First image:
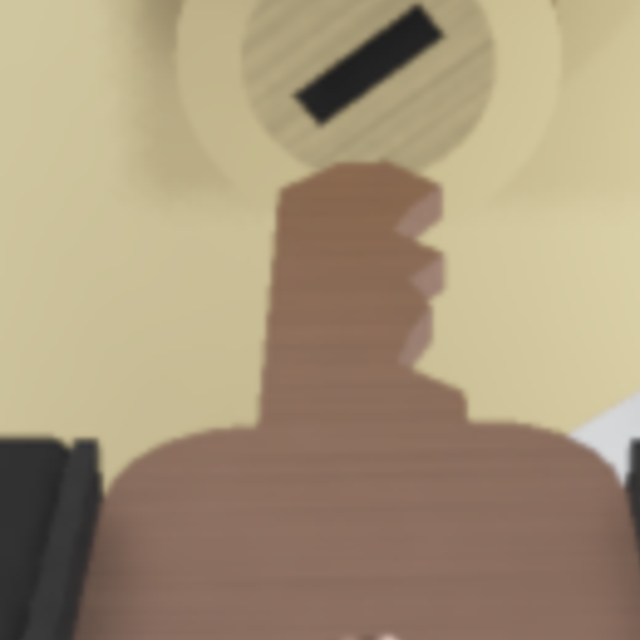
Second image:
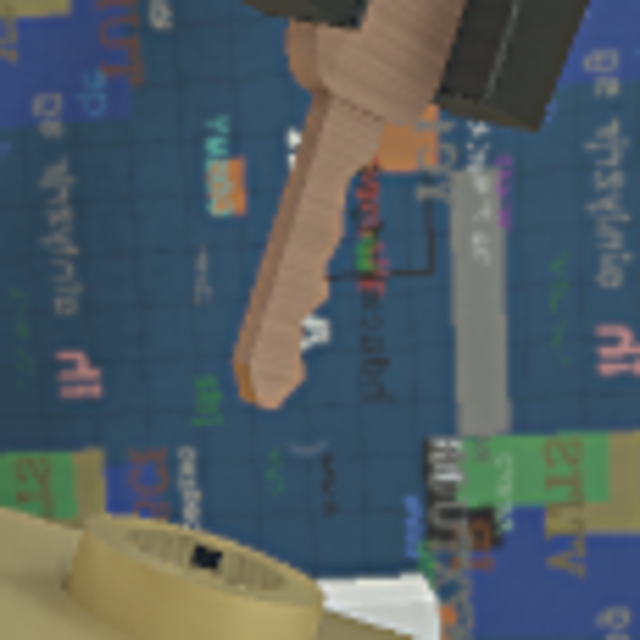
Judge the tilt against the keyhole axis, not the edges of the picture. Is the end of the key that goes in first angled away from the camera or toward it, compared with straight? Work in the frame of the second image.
toward

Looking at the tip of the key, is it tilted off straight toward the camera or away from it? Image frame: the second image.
Toward

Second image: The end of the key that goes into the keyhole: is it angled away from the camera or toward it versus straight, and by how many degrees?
Toward the camera, 2°
